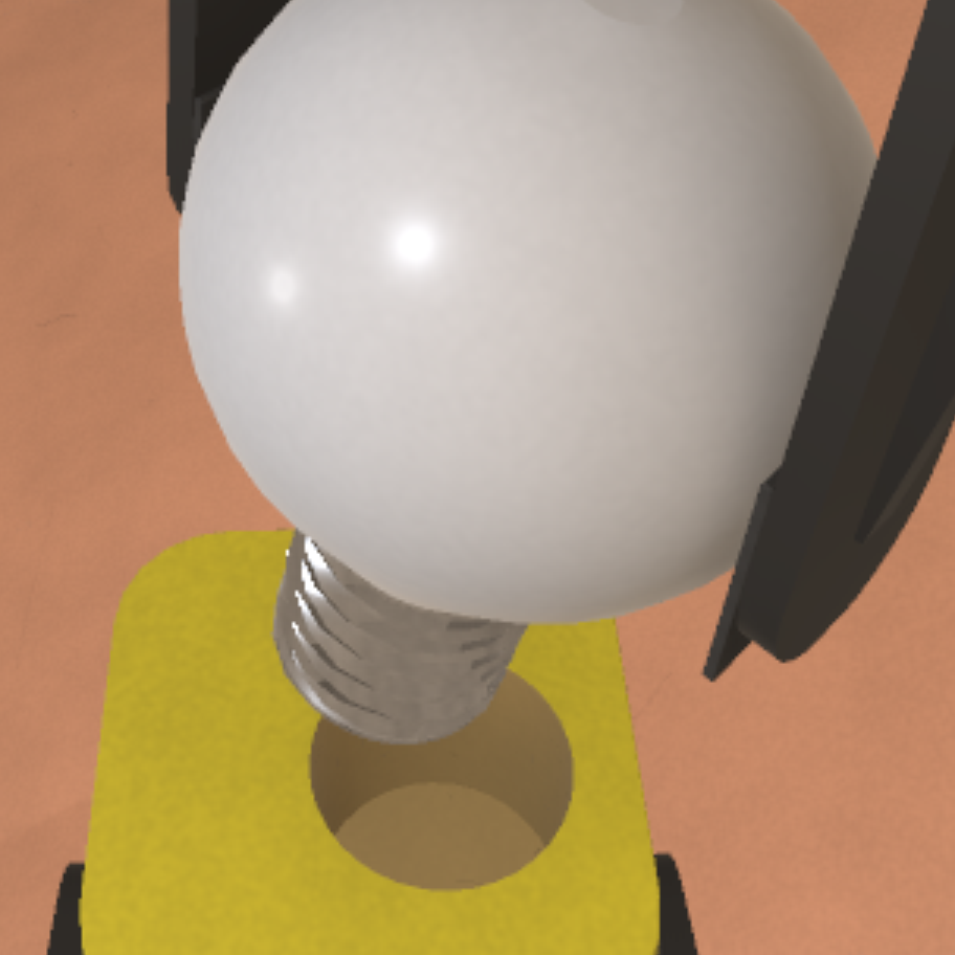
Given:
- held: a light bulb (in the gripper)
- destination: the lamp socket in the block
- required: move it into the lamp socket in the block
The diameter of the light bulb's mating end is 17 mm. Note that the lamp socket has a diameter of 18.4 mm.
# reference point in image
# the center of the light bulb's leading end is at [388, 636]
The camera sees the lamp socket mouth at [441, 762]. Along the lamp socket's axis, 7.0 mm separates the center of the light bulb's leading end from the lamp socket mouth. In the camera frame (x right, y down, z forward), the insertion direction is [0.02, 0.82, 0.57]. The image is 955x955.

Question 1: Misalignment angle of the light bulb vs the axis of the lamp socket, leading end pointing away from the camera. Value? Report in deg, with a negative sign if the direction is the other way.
+5

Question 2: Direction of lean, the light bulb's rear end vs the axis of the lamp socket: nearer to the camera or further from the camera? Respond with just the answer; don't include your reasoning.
Nearer

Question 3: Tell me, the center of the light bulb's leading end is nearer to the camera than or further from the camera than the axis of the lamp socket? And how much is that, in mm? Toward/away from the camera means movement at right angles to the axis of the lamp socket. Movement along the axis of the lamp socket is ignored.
Further, 5.1 mm

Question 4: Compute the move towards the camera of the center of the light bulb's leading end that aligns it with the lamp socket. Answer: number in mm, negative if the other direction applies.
+5.1

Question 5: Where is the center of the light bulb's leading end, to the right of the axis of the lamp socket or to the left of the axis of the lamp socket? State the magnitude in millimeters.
Left, 3.7 mm
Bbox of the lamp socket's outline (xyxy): [310, 650, 573, 889]
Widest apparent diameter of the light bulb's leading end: 223 px
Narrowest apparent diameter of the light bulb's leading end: 191 px
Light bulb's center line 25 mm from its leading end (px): [469, 416]
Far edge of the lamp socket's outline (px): [440, 650]
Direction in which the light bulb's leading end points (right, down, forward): [-0.18, 0.75, 0.64]
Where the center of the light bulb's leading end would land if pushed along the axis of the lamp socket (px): [389, 697]
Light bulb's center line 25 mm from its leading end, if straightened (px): [386, 382]
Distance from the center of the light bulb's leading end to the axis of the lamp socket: 6.3 mm
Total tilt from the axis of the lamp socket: 13°
